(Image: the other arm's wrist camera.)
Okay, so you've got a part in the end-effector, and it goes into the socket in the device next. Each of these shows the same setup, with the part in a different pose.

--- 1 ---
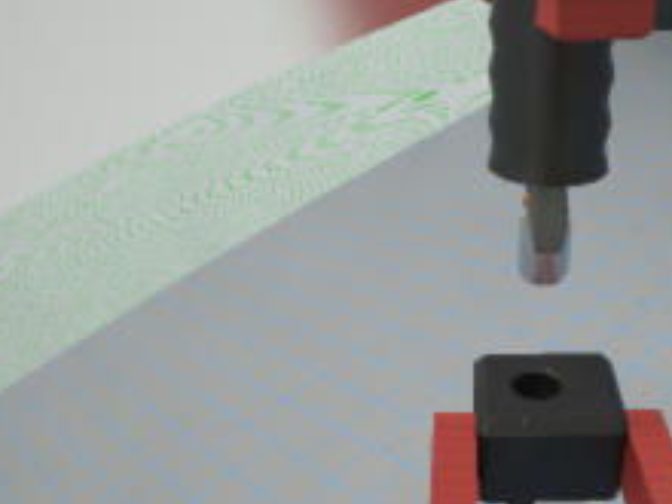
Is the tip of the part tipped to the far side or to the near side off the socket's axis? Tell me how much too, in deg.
0 deg
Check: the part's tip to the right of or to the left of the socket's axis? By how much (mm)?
0.0 mm
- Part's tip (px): (542, 275)
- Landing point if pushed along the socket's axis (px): (536, 383)
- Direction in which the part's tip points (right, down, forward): [0.01, 0.88, 0.48]

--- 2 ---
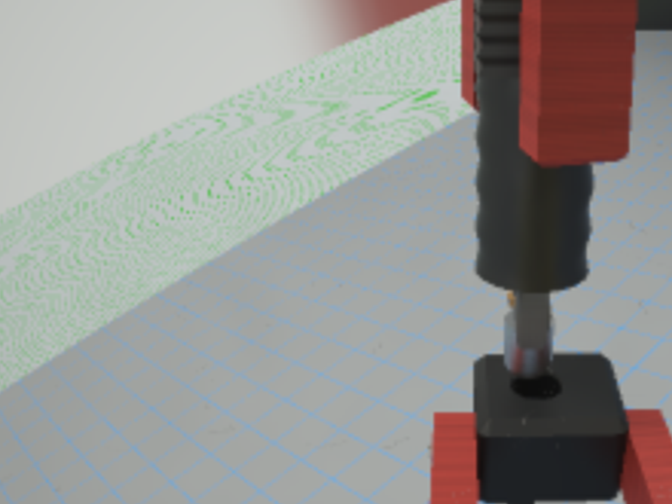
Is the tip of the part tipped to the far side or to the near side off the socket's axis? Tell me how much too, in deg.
Near side, 2 deg
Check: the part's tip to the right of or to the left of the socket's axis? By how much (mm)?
Left, 1.7 mm
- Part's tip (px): (527, 367)
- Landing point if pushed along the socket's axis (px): (526, 385)
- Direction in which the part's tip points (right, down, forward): [0.01, 0.90, 0.45]

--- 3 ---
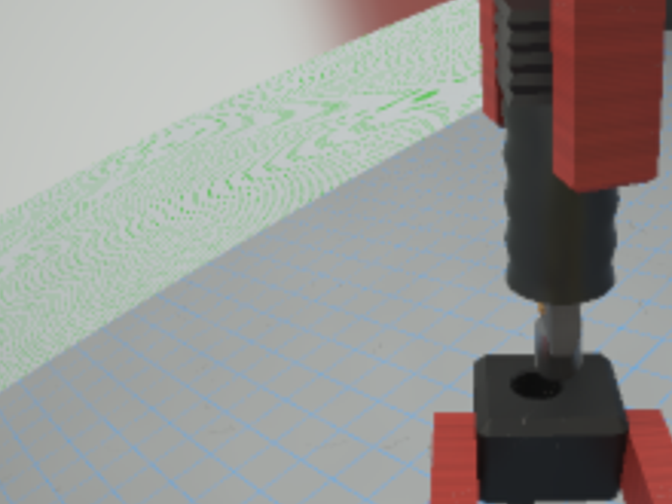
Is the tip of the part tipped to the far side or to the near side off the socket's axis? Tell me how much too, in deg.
Far side, 1 deg
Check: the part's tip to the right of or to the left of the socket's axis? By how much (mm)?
Right, 3.2 mm
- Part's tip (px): (557, 369)
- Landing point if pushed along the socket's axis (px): (557, 371)
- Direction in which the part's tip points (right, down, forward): [0.05, 0.87, 0.49]

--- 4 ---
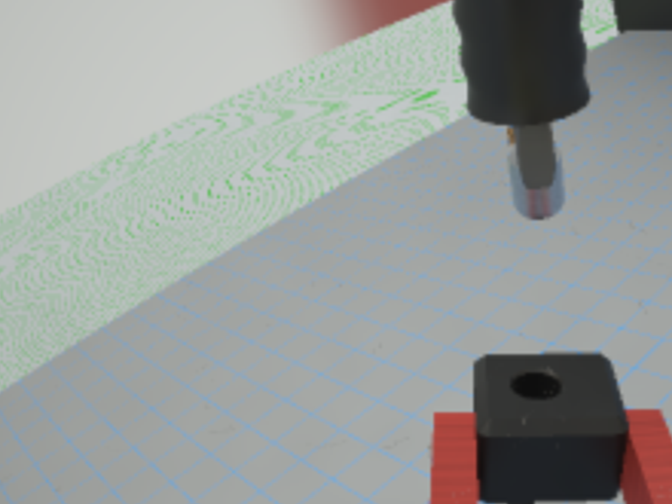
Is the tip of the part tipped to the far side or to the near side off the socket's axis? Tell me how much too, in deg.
Far side, 8 deg
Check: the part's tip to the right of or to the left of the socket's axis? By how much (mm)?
Left, 0.9 mm
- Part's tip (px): (539, 208)
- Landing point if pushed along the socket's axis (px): (531, 372)
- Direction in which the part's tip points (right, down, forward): [0.14, 0.80, 0.58]

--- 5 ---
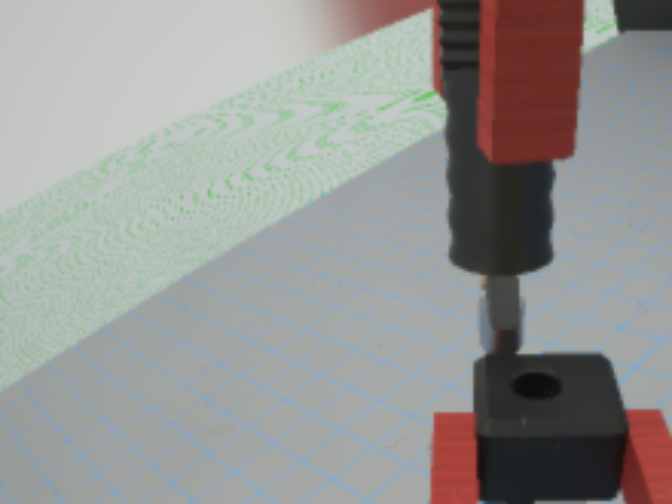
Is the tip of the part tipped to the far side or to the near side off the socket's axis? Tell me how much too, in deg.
Near side, 3 deg
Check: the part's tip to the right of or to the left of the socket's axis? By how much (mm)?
Left, 6.1 mm
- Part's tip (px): (501, 347)
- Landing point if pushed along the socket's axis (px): (501, 351)
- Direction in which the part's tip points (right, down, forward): [0.03, 0.90, 0.44]

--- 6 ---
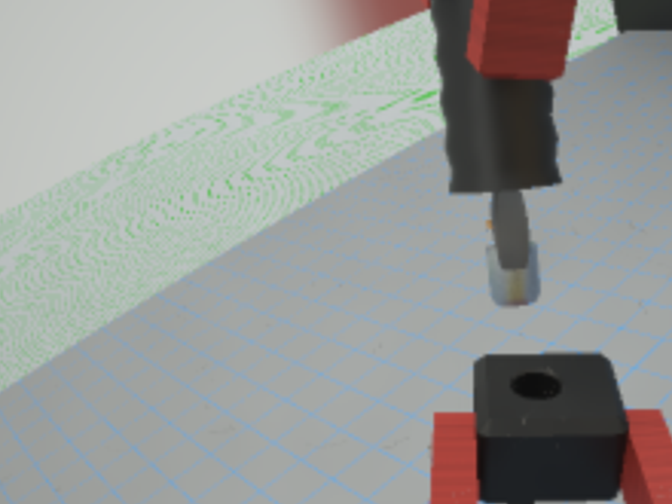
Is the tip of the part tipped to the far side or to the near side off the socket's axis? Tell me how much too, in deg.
Near side, 18 deg
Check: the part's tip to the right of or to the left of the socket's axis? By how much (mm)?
Left, 3.8 mm
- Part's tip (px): (516, 302)
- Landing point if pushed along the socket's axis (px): (513, 382)
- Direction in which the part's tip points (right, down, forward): [0.10, 0.98, 0.18]

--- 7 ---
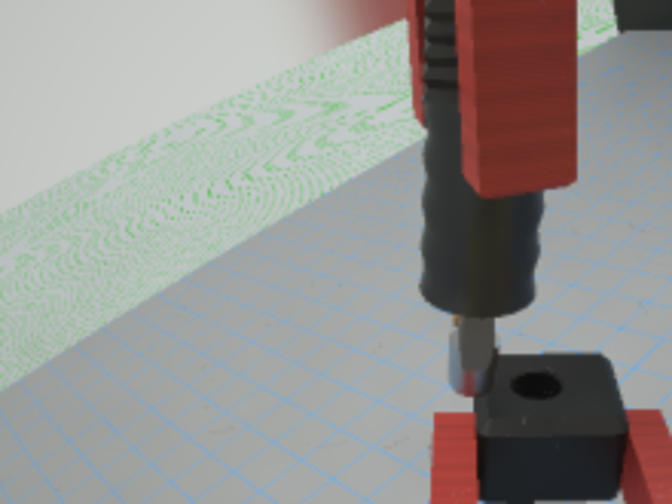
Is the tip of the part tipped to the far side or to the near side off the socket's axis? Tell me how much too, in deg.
0 deg
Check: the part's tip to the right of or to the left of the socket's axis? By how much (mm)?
Left, 10.3 mm
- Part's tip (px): (471, 385)
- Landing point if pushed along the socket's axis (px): (471, 395)
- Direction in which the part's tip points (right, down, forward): [-0.04, 0.87, 0.49]

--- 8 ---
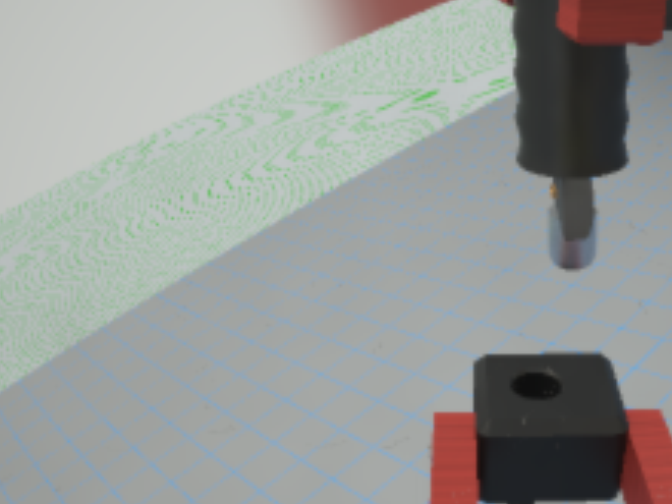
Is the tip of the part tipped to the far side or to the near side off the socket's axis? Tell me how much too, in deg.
Far side, 1 deg
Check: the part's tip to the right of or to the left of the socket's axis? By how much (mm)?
Right, 4.4 mm
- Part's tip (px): (572, 260)
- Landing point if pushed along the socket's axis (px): (565, 353)
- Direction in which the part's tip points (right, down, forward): [0.06, 0.87, 0.49]
